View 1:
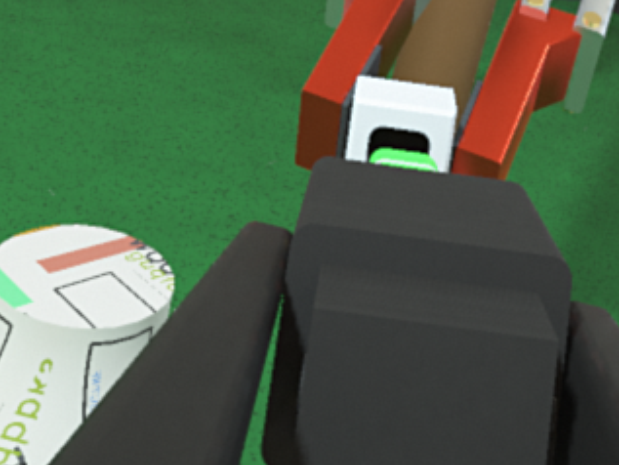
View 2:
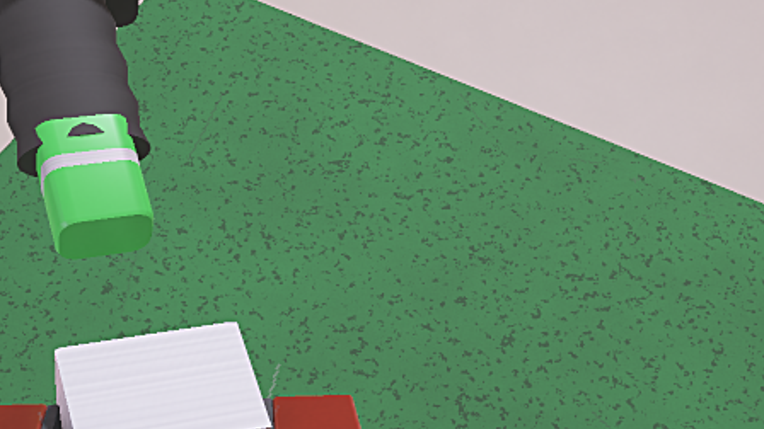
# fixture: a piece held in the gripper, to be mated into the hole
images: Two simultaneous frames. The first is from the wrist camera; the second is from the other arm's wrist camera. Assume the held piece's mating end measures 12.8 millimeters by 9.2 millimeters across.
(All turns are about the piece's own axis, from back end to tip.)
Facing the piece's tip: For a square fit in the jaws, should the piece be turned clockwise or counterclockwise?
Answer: counterclockwise

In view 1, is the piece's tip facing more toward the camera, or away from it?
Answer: away

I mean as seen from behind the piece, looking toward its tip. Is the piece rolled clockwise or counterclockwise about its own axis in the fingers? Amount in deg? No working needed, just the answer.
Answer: counterclockwise, 6°

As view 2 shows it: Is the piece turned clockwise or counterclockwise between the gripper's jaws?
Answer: clockwise
